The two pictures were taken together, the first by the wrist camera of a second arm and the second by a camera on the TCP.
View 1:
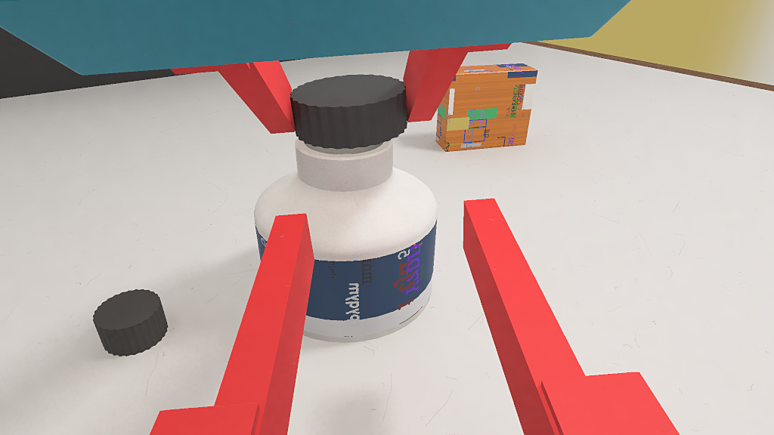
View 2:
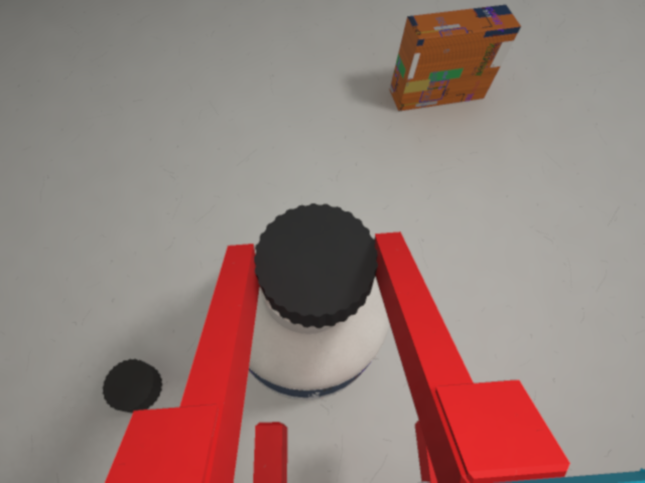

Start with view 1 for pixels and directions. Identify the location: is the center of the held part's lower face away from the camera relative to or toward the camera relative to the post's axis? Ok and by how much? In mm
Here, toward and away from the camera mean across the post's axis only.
toward, 0.7 mm

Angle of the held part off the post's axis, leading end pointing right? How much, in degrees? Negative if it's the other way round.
4

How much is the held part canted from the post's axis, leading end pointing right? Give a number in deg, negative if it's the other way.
4
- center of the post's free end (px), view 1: [344, 139]
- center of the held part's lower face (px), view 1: [351, 127]
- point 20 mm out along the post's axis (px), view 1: [342, 100]
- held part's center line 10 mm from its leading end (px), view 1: [349, 108]
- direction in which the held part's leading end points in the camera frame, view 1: [0.05, 0.86, 0.51]
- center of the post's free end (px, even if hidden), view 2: [308, 276]
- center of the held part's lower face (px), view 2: [316, 272]
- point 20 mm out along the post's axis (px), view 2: [309, 259]
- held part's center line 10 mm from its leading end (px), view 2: [316, 264]
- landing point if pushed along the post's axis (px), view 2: [316, 277]
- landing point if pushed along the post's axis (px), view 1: [352, 139]
